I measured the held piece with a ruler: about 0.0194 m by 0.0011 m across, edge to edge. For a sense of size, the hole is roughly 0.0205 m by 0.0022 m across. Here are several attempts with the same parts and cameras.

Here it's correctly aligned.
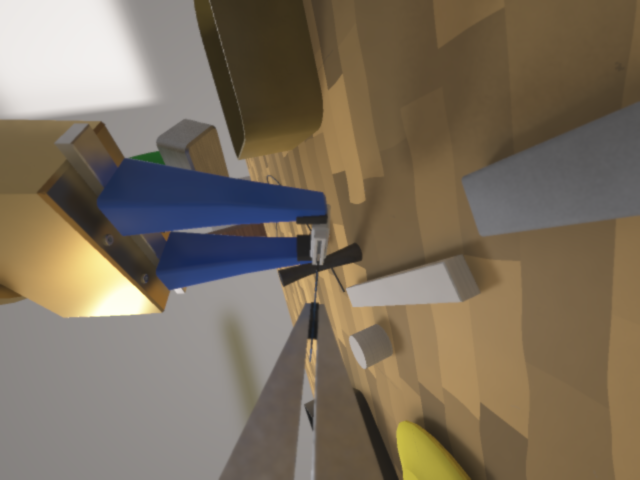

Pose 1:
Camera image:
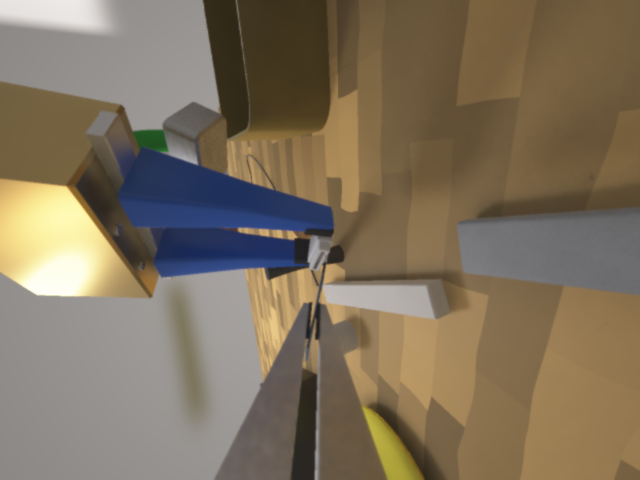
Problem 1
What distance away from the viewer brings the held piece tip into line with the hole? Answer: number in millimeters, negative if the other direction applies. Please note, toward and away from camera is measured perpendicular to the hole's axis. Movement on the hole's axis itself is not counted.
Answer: 13.4
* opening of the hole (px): (318, 261)
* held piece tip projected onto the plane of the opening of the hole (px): (326, 248)

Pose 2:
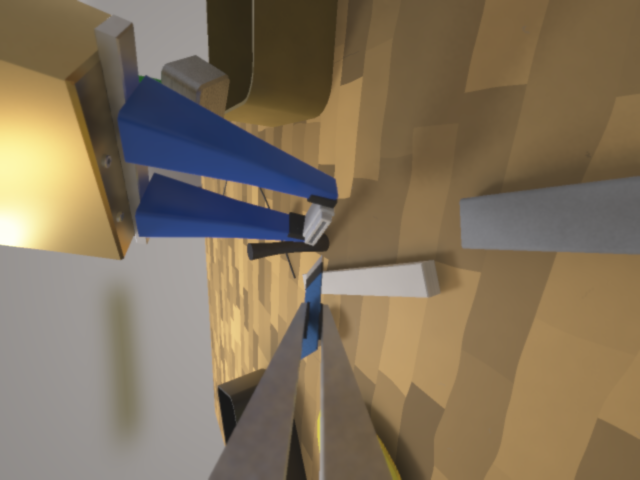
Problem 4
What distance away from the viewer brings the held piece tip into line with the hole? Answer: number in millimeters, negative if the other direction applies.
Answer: -0.2
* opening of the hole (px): (317, 233)
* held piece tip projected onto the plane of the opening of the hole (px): (317, 233)

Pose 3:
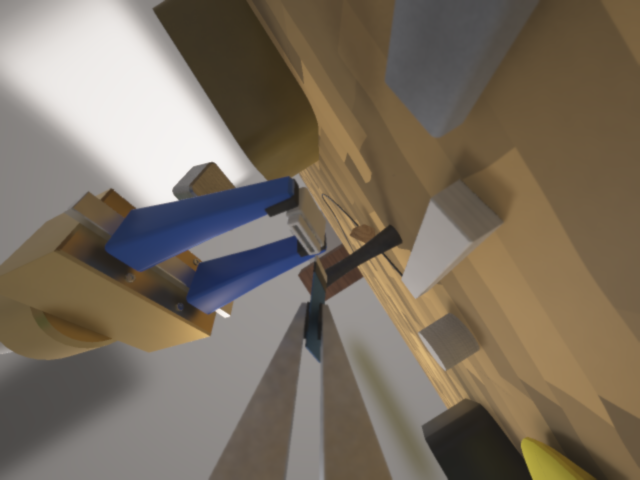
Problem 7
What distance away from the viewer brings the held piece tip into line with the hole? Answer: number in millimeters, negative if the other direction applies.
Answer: -14.2
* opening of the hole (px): (304, 239)
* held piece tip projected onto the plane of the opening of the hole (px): (322, 259)

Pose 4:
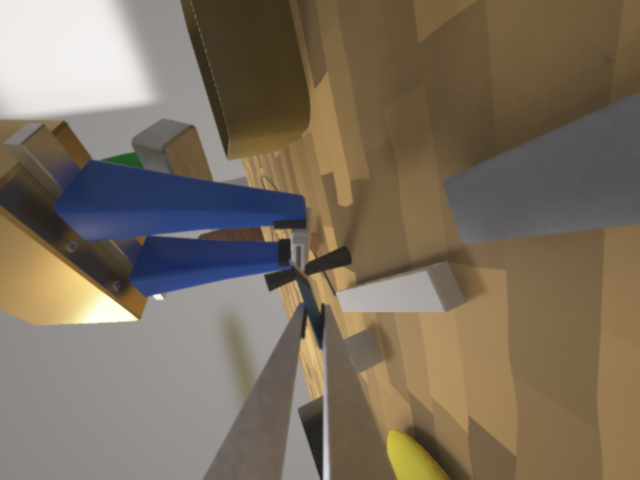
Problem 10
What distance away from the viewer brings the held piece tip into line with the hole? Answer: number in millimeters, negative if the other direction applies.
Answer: -3.9
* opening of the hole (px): (298, 258)
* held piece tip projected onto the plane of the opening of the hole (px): (298, 262)

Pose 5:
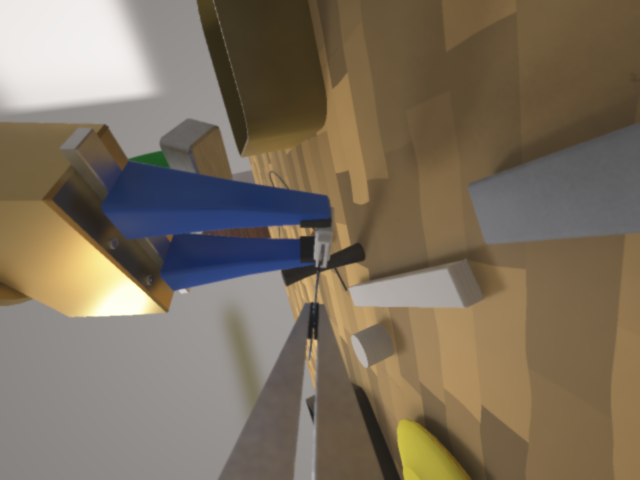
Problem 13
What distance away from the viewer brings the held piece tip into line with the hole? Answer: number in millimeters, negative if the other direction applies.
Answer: 2.6
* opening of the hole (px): (322, 255)
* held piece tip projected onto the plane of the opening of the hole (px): (320, 252)

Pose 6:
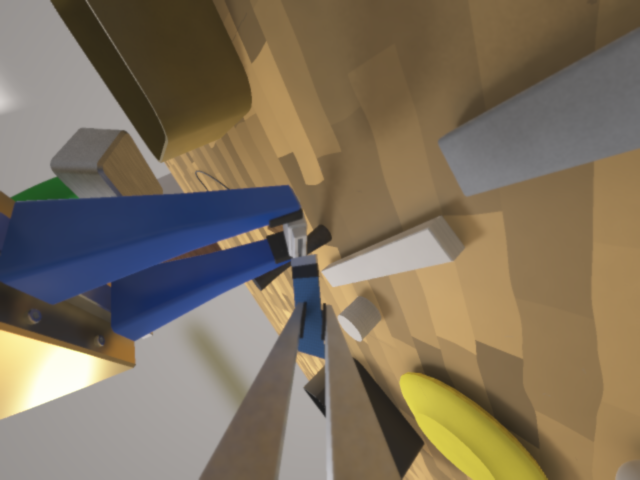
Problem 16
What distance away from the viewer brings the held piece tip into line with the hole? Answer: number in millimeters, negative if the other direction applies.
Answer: 3.1
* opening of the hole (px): (300, 250)
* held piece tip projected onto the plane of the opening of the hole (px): (300, 247)

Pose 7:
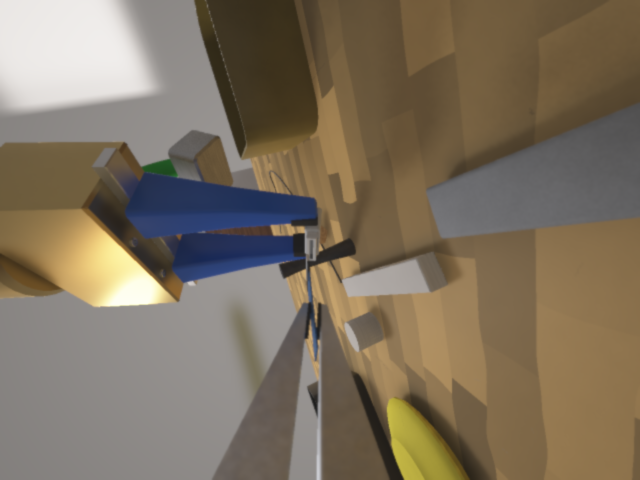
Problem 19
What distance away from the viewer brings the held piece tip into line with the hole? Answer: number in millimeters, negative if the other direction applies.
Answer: 16.8
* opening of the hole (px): (311, 250)
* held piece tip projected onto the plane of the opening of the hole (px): (310, 233)
